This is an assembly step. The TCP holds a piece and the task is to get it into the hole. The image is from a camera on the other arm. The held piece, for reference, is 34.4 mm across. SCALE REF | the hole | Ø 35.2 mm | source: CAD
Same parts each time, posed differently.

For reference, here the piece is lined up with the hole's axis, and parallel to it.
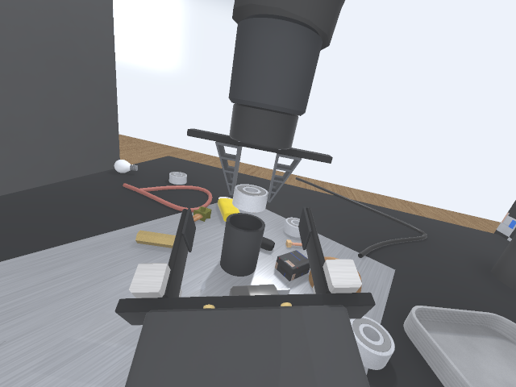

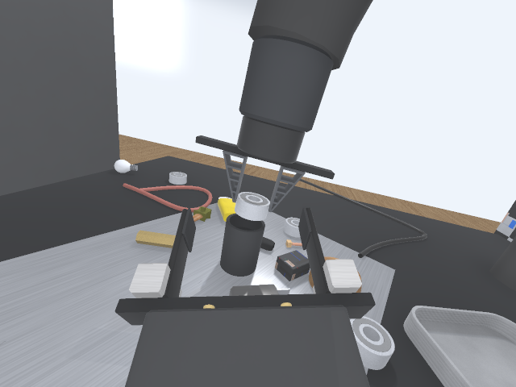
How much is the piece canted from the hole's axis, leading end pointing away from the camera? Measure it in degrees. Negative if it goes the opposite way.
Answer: 0

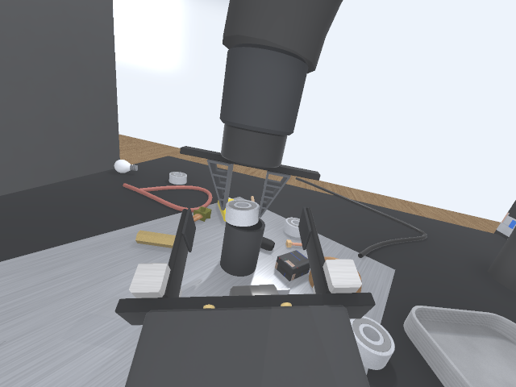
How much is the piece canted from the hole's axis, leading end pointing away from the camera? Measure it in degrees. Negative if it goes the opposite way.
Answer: -3

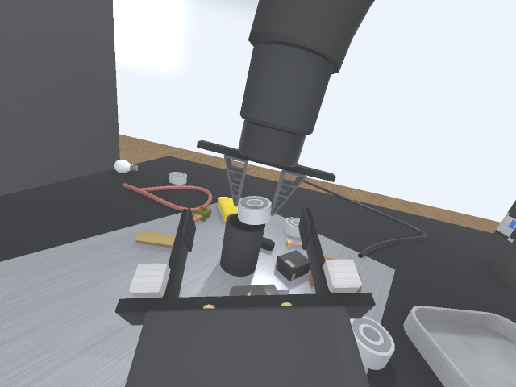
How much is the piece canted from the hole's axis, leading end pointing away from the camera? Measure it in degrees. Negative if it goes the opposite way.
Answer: 3

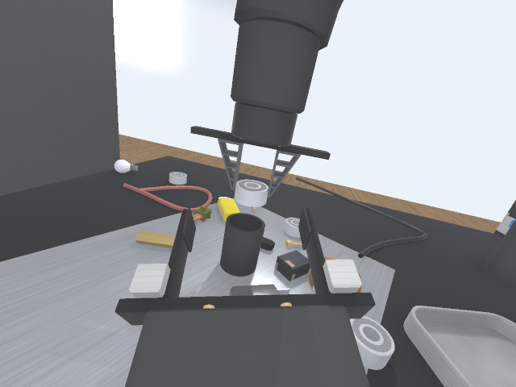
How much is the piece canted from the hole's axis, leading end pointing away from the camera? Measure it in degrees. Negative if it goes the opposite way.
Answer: 3

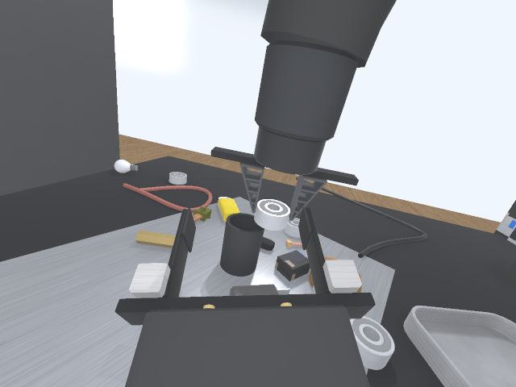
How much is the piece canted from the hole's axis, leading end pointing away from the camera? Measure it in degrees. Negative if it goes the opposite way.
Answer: 6

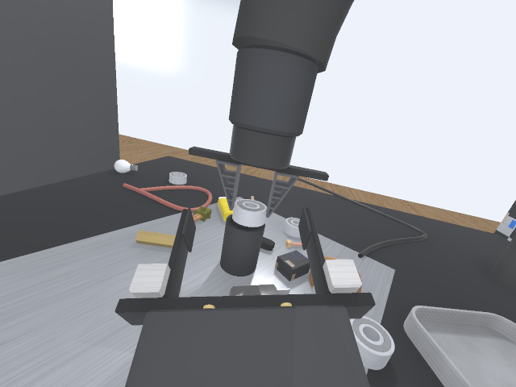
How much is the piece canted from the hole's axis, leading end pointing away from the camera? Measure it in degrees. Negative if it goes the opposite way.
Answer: -2

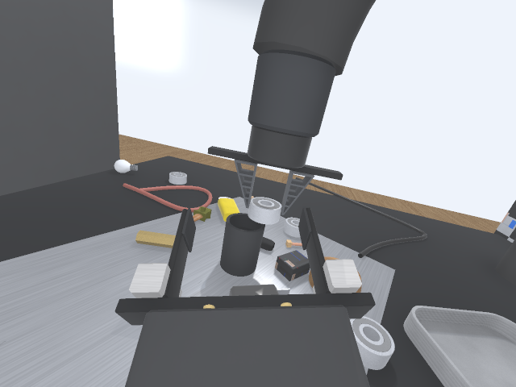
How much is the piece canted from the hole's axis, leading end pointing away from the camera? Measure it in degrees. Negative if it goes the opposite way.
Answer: 0
